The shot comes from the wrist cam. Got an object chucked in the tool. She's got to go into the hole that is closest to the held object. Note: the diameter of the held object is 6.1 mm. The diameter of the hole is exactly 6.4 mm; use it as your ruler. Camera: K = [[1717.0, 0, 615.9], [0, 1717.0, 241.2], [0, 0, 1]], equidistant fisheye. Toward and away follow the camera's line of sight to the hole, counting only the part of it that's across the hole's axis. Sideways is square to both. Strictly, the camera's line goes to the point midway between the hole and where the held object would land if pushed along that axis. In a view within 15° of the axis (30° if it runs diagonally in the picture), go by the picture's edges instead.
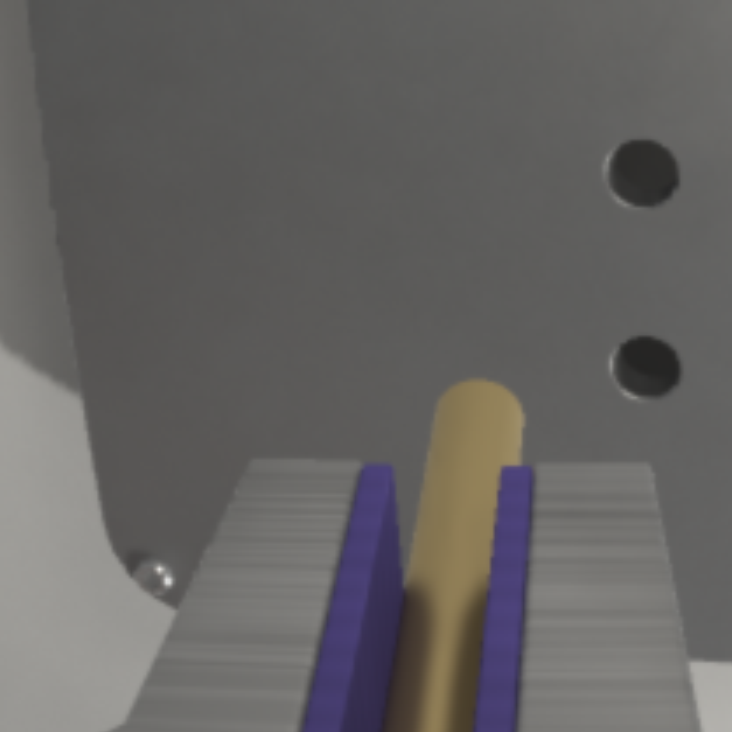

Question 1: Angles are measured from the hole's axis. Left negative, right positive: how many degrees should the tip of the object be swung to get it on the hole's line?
10°
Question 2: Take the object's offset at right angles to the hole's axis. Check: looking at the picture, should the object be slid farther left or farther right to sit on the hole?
Farther right
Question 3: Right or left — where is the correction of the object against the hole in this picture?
Right
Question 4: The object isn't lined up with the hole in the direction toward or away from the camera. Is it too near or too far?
Too far
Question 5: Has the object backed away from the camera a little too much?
Yes
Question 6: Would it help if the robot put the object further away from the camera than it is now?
No
